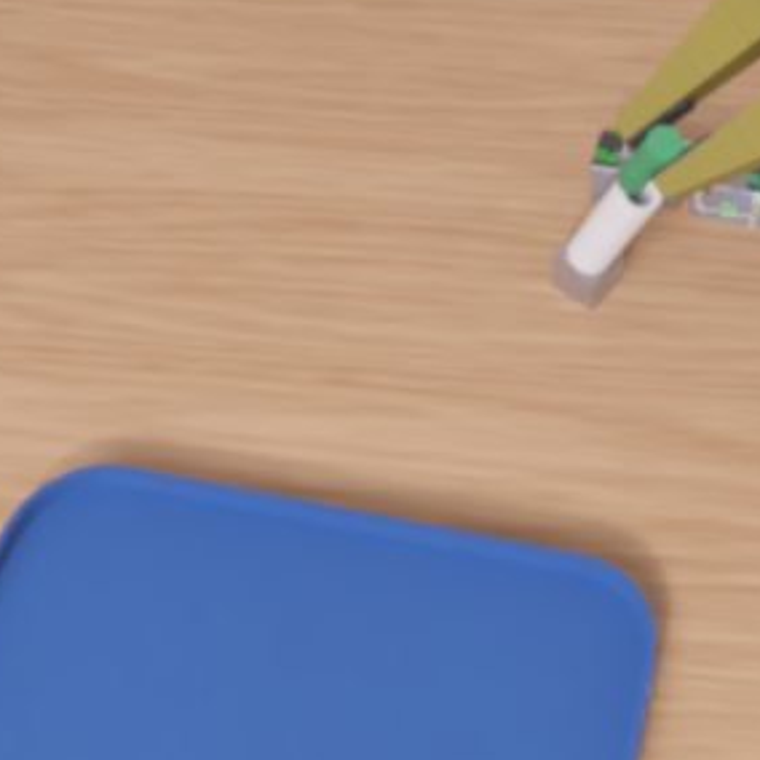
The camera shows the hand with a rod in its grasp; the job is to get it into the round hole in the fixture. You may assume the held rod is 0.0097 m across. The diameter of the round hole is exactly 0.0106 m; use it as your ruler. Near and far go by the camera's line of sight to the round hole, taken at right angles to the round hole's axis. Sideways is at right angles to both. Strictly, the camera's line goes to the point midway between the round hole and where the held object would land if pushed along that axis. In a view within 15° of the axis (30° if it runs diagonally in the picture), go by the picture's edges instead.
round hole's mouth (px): (640, 189)
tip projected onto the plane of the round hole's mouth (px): (611, 205)
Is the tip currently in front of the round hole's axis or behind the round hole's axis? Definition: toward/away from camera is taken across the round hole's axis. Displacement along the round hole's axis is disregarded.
in front
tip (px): (632, 179)
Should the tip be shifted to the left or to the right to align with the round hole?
right
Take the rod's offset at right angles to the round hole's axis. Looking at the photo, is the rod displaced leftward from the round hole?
Yes
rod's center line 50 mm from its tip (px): (660, 146)
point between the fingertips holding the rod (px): (642, 163)
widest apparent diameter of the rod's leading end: 31 px
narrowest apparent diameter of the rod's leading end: 30 px
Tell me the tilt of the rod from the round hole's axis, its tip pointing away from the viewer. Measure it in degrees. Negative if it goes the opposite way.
19
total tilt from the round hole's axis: 19°
